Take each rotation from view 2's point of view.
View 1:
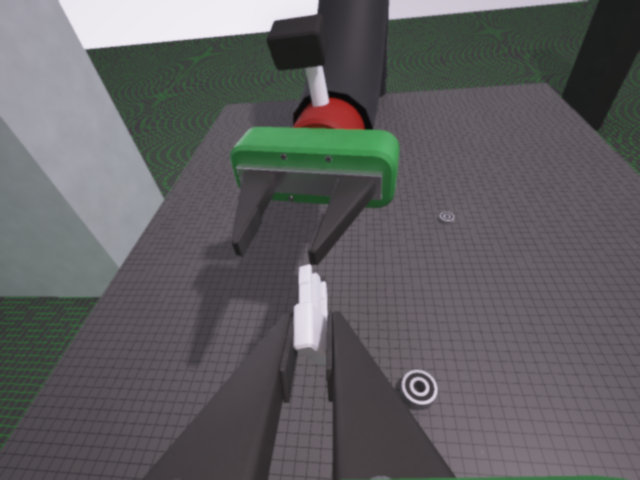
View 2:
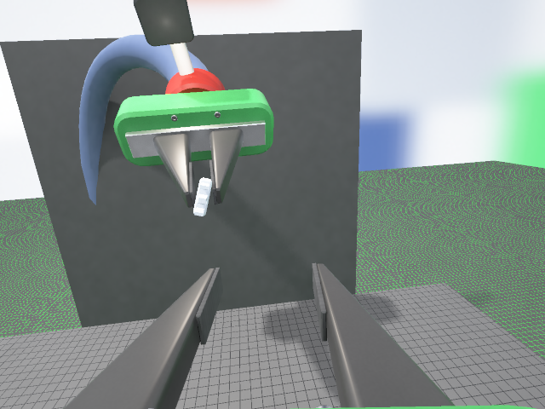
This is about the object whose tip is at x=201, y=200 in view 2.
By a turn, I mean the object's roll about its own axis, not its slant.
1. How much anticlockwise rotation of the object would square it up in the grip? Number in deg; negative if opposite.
19.5
